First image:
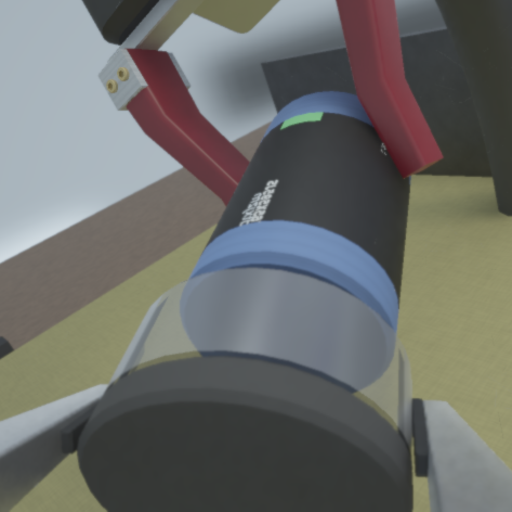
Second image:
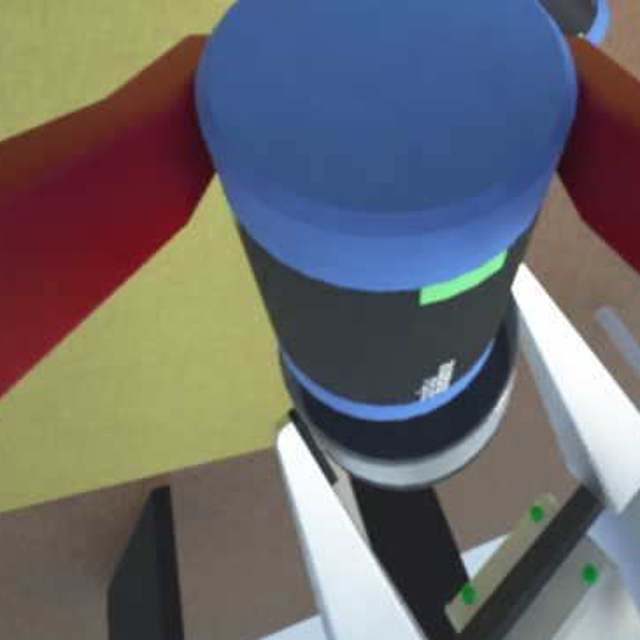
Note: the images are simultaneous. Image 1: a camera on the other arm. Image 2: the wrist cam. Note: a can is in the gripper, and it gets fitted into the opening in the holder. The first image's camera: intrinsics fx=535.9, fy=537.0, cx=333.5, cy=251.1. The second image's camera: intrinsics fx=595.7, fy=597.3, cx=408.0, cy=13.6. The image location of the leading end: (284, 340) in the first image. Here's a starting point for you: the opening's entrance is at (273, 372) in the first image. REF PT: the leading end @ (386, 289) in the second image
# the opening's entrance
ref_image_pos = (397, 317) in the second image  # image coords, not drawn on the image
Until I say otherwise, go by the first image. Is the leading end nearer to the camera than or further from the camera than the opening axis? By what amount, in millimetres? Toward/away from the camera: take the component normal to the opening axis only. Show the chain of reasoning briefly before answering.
The first image: leading end at (284, 340), opening at (273, 372)
The second image: leading end at (386, 289), opening at (397, 317)
Let g be the gap along the axis, d the offset away from the first image's camera, and s the offset to the right in the first image
s ≈ 0.6 mm
In the first image it looks 8.5 mm out along the axis: 0.78 g - 0.62 d = 8.5
In the second image it looks 6.8 mm out along the axis: 0.34 g + 0.68 d + 0.65 s = 6.8
Solving: g = 13.2 mm, d = 2.8 mm
Answer: 2.8 mm further
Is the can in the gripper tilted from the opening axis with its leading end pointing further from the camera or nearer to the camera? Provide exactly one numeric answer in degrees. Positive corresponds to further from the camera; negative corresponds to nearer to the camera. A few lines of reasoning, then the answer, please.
Leading end at (284, 340)
50 mm back along its center line: (318, 223)
If it were straight, that would be at (310, 229)
The difference has a component of 8.3 px nearer to the camera
At about 2.45 px/mm, that's 8.3 / 2.45 = 3.4 mm
Its rear end leans asin(3.4 / 50) = 4° that way, so its leading end points further from the camera
Answer: 4
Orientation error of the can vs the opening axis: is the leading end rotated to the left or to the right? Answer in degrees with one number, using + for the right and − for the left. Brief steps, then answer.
Leading end at (284, 340)
50 mm back along its center line: (318, 223)
If it were straight, that would be at (310, 229)
The difference has a component of 6.6 px to the right
At about 3.01 px/mm, that's 6.6 / 3.01 = 2.2 mm
Its rear end leans asin(2.2 / 50) = 3° that way, so its leading end points to the left
Answer: -3
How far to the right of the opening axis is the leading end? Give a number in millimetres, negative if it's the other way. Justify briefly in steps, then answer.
Leading end at (284, 340), opening at (273, 372)
Gap along the axis ≈ 13.1 mm
Pushed straight in, it lands at (274, 380)
Its miss has a component of 2.4 px to the right
Scale that way ≈ 4.18 px/mm
Offset = 2.4 / 4.18 = 0.6 mm
Answer: 0.6
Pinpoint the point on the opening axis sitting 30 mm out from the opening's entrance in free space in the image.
(294, 289)
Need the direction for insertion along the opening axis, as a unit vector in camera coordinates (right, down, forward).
[-0.10, 0.61, -0.79]
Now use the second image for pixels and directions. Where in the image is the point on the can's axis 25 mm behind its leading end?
(387, 244)
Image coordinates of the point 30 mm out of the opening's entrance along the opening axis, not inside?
(389, 269)
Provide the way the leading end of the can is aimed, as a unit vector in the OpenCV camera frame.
[-0.03, 0.72, 0.69]
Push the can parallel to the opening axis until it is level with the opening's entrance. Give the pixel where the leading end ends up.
(390, 309)
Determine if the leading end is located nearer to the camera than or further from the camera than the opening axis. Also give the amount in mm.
2.5 mm further
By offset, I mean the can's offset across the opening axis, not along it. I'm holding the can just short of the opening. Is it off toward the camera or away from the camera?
It's off away from the camera.
